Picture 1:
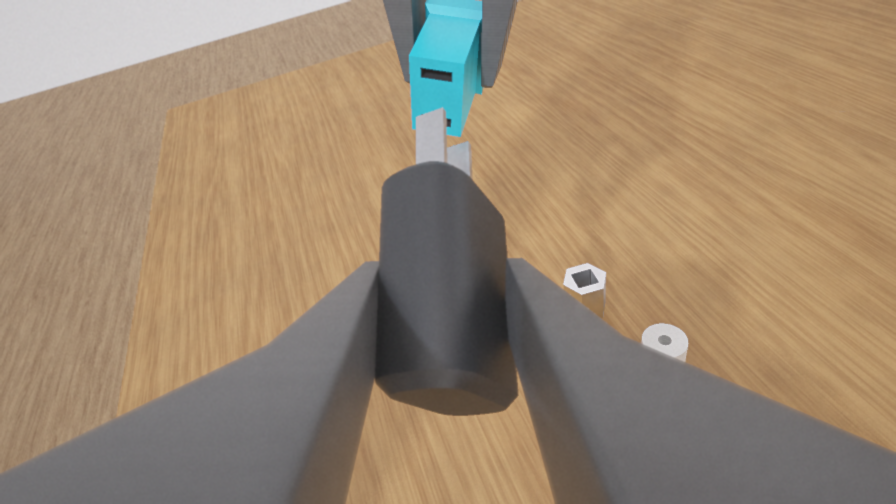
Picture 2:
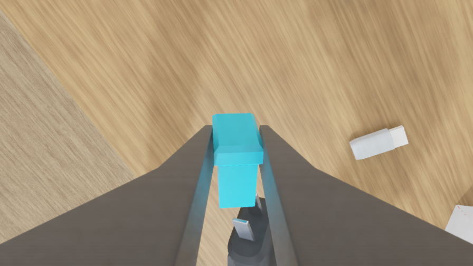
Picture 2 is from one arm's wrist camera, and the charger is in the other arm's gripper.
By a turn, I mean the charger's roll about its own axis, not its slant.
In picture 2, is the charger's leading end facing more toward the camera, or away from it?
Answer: toward
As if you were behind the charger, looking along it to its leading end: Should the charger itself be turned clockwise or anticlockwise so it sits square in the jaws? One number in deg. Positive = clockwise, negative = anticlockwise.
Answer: 26
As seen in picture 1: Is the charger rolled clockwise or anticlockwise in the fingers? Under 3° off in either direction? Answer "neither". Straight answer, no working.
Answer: anticlockwise
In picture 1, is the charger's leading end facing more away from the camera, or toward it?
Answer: away
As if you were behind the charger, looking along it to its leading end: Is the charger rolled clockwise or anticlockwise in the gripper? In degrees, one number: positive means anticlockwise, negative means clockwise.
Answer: 26
